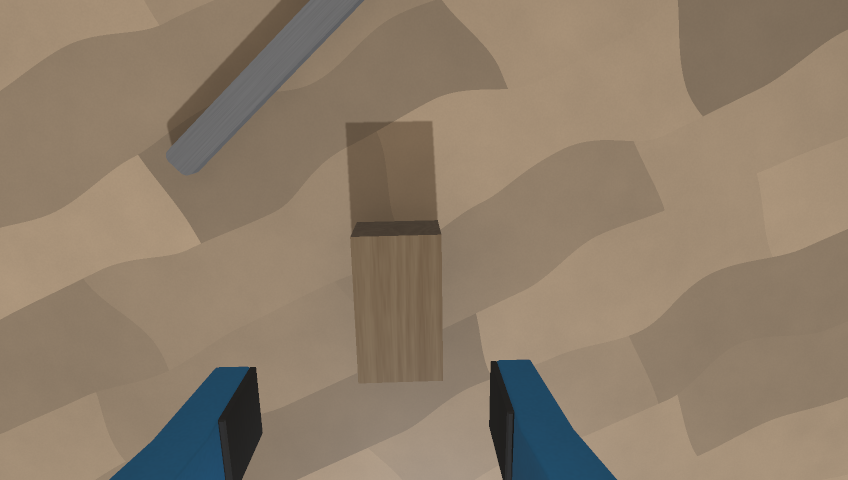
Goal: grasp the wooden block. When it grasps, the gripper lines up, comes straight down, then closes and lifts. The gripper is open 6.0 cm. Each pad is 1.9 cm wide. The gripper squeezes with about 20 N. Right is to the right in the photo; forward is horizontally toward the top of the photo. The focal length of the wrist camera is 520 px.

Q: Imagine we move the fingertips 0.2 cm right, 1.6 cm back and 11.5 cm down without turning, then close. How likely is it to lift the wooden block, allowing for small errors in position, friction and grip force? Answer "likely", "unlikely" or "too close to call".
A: likely

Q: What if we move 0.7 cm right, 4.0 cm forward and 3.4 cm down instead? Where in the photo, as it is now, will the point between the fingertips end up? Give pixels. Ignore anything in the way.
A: [403, 220]

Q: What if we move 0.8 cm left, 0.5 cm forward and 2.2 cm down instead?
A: [353, 343]

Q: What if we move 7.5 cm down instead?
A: [386, 296]

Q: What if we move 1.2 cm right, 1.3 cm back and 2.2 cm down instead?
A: [418, 395]
